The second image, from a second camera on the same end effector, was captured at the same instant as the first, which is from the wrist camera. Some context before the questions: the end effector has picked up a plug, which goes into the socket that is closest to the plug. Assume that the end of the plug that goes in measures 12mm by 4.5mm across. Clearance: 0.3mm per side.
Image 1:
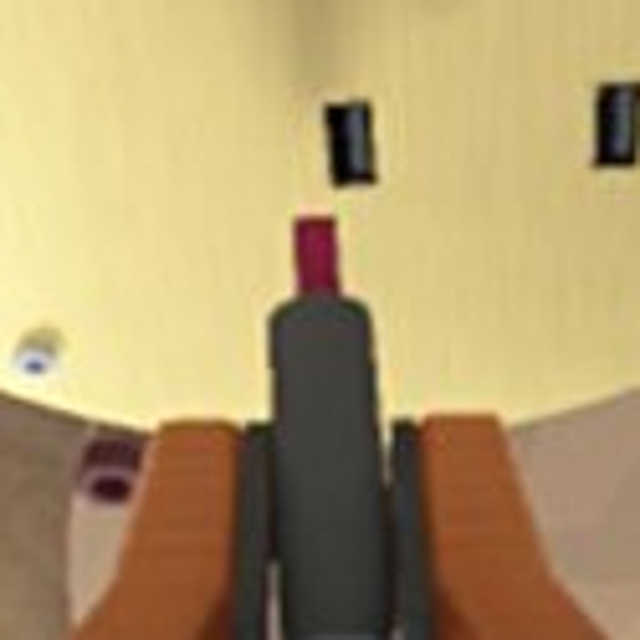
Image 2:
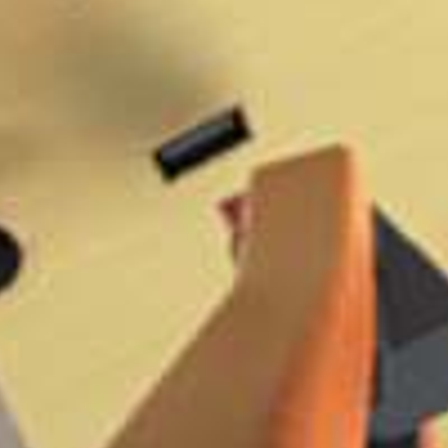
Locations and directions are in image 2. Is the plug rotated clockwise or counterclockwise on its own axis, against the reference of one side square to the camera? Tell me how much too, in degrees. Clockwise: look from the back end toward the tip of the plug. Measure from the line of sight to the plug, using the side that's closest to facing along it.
clockwise, 19 degrees
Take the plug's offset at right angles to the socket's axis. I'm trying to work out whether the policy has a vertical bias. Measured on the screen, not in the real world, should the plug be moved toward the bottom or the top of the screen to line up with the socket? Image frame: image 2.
Top
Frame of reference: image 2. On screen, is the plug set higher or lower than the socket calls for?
lower
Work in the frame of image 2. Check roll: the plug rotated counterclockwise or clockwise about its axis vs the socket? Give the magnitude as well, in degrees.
clockwise, 3 degrees
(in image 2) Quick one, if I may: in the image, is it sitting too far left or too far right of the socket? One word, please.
right
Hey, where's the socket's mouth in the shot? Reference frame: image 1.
(350, 145)
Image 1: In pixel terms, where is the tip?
(315, 257)
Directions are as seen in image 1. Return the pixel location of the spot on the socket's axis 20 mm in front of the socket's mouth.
(359, 293)
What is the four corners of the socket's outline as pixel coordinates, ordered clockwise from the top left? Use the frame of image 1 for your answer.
(321, 102), (371, 98), (378, 185), (330, 189)
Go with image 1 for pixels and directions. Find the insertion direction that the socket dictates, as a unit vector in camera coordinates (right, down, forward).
[0.00, -0.74, 0.67]
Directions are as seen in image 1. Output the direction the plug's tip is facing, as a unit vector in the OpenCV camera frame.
[-0.02, -0.71, 0.70]
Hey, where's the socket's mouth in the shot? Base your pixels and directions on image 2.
(202, 144)
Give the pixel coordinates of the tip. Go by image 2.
(267, 197)
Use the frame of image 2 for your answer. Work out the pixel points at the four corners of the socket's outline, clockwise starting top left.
(148, 151), (239, 103), (254, 138), (165, 185)
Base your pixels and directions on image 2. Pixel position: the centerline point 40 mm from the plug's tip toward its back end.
(391, 339)
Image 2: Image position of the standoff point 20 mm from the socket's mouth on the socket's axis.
(256, 199)
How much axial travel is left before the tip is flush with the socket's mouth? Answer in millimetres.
12.8 mm
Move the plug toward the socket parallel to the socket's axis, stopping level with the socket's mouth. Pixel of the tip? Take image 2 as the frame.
(232, 163)
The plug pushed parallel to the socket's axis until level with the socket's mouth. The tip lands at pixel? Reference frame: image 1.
(311, 164)
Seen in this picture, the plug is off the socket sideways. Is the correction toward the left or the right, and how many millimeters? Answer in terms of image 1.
Toward the right, 4.1 mm
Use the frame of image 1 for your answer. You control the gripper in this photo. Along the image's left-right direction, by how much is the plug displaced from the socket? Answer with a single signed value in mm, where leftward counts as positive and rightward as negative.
+4.1 mm
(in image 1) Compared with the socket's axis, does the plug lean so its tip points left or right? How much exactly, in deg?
left, 1 degree
